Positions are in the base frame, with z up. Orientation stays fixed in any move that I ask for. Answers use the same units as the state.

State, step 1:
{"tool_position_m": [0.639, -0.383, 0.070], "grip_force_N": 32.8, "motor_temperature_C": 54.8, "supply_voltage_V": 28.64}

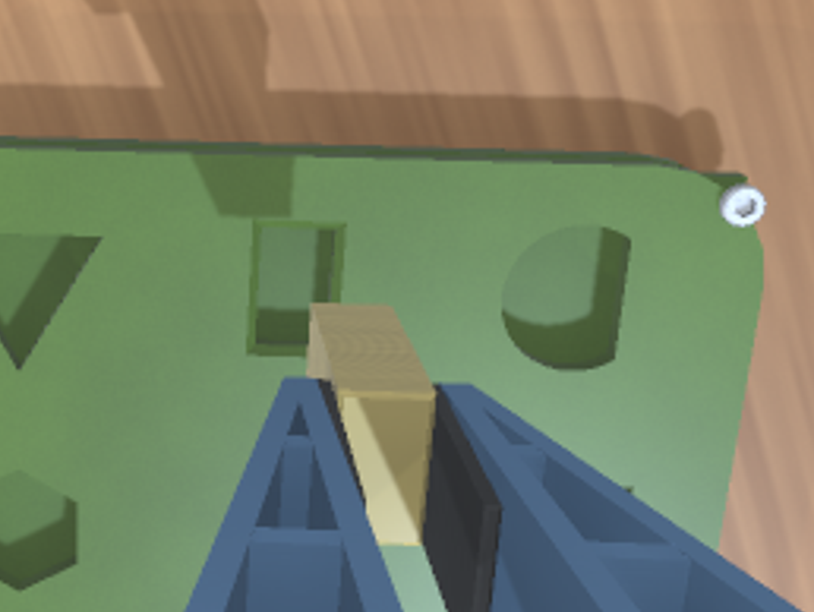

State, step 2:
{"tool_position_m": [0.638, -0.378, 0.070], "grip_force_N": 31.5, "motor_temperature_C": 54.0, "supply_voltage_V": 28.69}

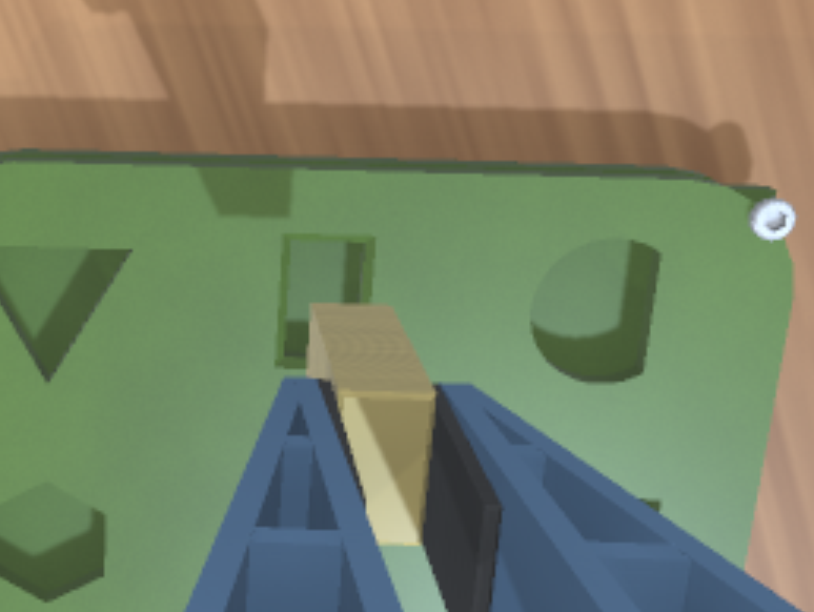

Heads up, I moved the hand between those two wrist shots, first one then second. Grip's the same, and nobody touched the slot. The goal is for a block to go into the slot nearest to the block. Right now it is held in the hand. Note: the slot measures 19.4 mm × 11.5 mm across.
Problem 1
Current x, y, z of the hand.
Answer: [0.638, -0.378, 0.070]
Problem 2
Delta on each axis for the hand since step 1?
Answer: [-0.001, 0.005, 0.000]
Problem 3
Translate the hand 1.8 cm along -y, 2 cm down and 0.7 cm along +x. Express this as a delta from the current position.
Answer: [0.007, -0.018, -0.020]
